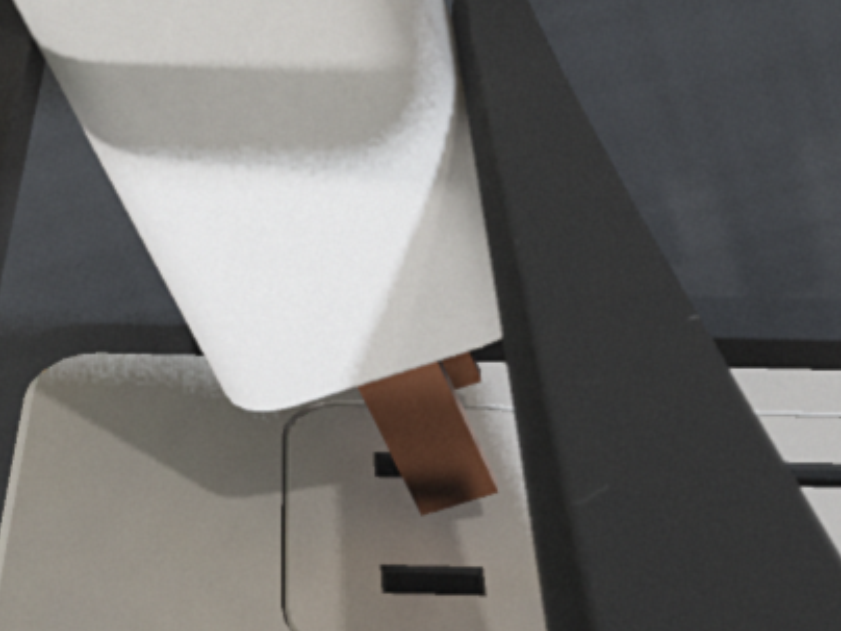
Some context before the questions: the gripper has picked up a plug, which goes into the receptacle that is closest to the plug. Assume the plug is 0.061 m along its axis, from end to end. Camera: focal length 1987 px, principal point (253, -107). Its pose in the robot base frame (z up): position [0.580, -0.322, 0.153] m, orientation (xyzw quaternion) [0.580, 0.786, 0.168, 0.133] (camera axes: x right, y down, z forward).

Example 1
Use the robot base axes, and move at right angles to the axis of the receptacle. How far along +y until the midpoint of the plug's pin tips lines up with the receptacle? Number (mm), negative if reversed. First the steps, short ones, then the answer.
Move right ≈ -1.6 mm, along [-0.27, 0.95, 0.12]
Move to the far side ≈ -5.7 mm, along [-0.03, 0.12, -0.99]
y: -1.6 × 0.95 + -5.7 × 0.12 = -2.2 mm
Final answer: -2.2
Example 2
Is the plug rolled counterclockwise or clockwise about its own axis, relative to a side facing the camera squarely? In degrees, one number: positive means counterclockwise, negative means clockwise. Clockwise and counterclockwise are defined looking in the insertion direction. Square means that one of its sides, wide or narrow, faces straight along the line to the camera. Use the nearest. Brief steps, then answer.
Across its tip, its midline runs from (416, 454) to (490, 431)
Square to the camera, that would run from (418, 460) to (489, 426)
So it's rolled about 13° clockwise
Final answer: -13
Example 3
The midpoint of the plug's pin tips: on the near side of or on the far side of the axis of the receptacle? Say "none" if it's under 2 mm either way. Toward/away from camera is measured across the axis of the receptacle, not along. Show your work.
Tip at (453, 443), receptacle at (427, 520)
Gap along the axis ≈ 3.1 mm
Pushed straight in, it lands at (451, 474)
Its miss has a component of 49.0 px to the far side
Scale that way ≈ 8.65 px/mm
Offset = 49.0 / 8.65 = 5.7 mm
Final answer: far side
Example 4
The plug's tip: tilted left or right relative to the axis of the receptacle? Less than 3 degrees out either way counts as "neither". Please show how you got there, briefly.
Tip at (453, 443)
30 mm back along its center line: (315, 154)
If it were straight, that would be at (478, 120)
The difference has a component of 158.8 px left
At about 13.59 px/mm, that's 158.8 / 13.59 = 11.7 mm
Its back end leans asin(11.7 / 30) = 23° that way, so its tip points right
Final answer: right
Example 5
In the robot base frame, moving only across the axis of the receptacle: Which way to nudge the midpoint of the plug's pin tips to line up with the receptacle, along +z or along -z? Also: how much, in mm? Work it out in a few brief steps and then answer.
Move right ≈ -1.6 mm, along [-0.27, 0.95, 0.12]
Move to the far side ≈ -5.7 mm, along [-0.03, 0.12, -0.99]
z: -1.6 × 0.12 + -5.7 × -0.99 = 5.5 mm
Final answer: +z, 5.5 mm
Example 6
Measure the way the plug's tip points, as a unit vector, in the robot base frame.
[0.77, 0.63, -0.04]
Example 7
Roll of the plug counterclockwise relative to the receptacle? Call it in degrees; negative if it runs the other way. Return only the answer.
0
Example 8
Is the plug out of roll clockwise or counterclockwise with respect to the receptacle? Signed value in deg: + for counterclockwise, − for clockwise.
0
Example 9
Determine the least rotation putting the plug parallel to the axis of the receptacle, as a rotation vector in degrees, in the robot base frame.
[1, -2, -23]
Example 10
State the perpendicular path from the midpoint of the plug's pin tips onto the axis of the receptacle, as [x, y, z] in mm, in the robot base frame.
[0.6, -2.2, 5.4]
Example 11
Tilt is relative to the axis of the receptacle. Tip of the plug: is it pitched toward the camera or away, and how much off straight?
Away, 5°
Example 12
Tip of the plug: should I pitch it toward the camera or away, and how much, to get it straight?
Toward, 5°
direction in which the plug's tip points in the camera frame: [0.38, 0.83, 0.42]
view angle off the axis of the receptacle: 48 degrees
